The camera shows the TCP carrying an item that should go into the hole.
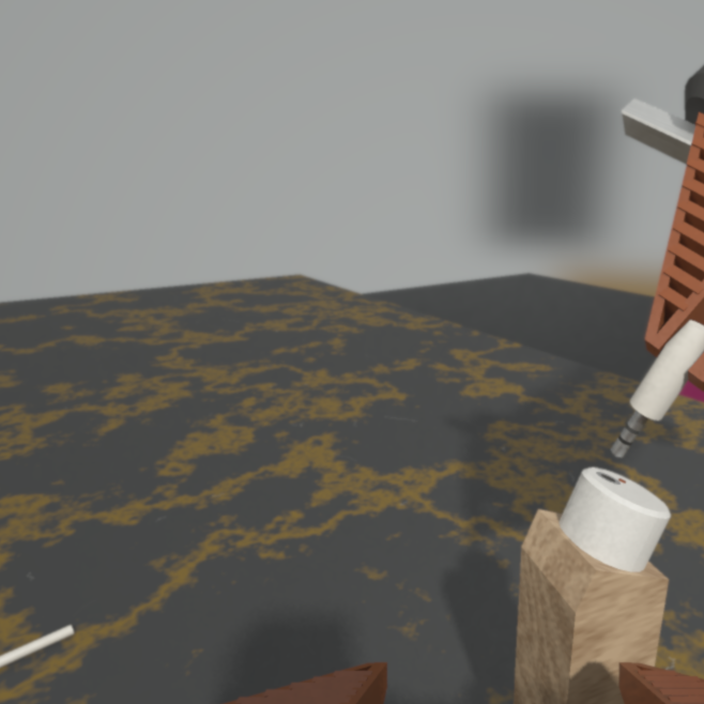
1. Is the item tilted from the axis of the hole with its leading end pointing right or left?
left

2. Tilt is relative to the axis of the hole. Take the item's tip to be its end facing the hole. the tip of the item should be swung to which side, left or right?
right

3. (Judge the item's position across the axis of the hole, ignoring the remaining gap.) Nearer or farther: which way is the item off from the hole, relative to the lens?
Nearer

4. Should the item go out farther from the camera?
Yes

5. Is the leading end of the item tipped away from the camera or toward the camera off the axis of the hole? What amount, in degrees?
away, 16°

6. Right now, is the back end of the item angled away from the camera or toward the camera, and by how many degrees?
Toward the camera, 16 degrees
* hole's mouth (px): (608, 478)
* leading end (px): (616, 454)
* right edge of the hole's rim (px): (615, 481)
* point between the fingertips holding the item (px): (673, 365)
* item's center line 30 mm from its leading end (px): (683, 352)
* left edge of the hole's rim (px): (600, 474)
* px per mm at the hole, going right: 4.1

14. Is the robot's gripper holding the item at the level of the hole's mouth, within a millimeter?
no
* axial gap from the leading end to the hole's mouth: 7 mm
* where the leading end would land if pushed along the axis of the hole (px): (604, 478)
